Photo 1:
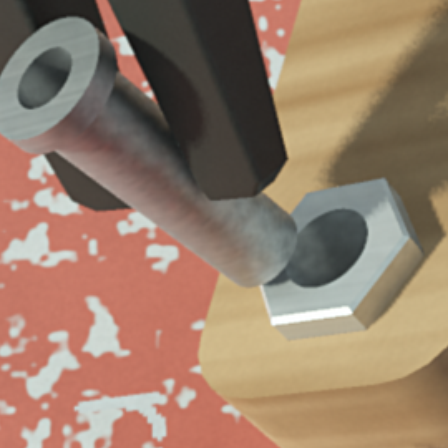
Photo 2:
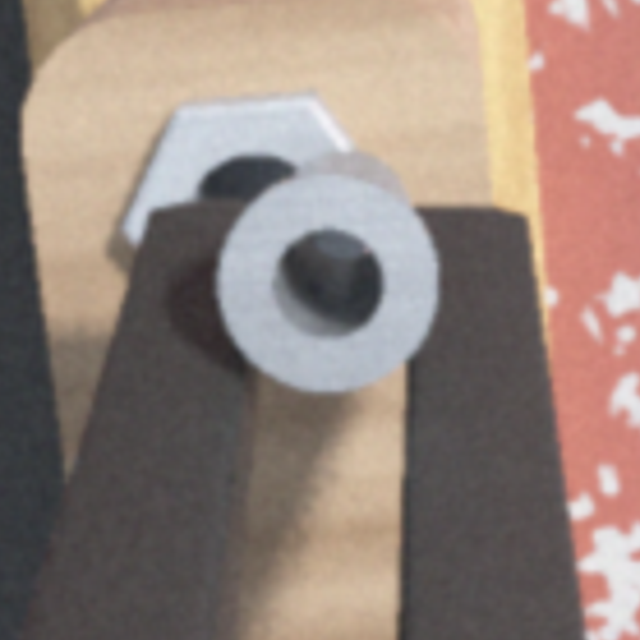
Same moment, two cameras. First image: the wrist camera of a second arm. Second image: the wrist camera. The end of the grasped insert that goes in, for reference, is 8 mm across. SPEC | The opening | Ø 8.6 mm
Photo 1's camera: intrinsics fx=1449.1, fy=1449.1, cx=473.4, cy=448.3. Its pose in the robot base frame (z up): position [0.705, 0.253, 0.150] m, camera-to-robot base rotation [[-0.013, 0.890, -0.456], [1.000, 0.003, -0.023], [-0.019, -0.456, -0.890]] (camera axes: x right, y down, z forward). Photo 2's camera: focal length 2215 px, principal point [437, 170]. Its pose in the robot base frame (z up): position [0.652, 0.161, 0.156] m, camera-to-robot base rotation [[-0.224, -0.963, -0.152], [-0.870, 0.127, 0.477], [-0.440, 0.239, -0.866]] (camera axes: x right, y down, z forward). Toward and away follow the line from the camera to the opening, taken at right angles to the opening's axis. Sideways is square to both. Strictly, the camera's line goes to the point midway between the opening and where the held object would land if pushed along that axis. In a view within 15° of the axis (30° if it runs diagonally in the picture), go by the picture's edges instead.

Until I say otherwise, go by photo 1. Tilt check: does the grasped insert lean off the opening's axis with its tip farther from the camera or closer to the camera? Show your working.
Tip at [261, 248]
20 mm back along its center line: [109, 128]
If it were straight, that would be at [120, 103]
The difference has a component of 8.7 px closer to the camera
At about 6.8 px/mm, that's 8.7 / 6.8 = 1.3 mm
Its back end leans asin(1.3 / 20) = 4° that way, so its tip points farther from the camera
Answer: Farther

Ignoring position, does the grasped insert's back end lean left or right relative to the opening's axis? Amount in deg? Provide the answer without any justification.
6° left

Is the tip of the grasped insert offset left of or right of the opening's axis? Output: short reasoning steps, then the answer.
Tip at [261, 248], opening at [326, 247]
Gap along the axis ≈ 2.0 mm
Pushed straight in, it lands at [273, 260]
Its miss has a component of 47.4 px left
Scale that way ≈ 11.07 px/mm
Offset = 47.4 / 11.07 = 4.3 mm
Answer: Left

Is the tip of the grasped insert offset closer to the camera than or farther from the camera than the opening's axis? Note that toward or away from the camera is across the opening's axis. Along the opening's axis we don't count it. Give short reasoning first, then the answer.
Photo 1: tip at [261, 248], opening at [326, 247]
Photo 2: tip at [345, 214], opening at [256, 220]
Let g be the gap along the axis, d the offset away from photo 1's camera, and s the offset to the right in photo 1
s ≈ -4.3 mm
In photo 1 it looks 3.9 mm out along the axis: 0.77 g + 0.64 d + 0.01 s = 3.9
In photo 2 it looks 5.0 mm across the axis (right is positive): 0.94 d - 0.34 s = 5.0
Solving: g = 2.0 mm, d = 3.8 mm
Answer: Farther

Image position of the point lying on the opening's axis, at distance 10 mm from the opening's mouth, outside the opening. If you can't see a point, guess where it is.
[264, 179]

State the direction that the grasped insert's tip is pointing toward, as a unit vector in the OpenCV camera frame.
[0.49, 0.36, 0.79]

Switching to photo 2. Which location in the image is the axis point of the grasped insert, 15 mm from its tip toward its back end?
[337, 248]

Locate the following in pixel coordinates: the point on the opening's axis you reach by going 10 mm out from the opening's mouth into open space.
[241, 263]

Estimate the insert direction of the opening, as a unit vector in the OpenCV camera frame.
[0.00, -0.23, 0.97]

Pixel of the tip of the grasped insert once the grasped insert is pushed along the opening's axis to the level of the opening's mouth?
[347, 206]
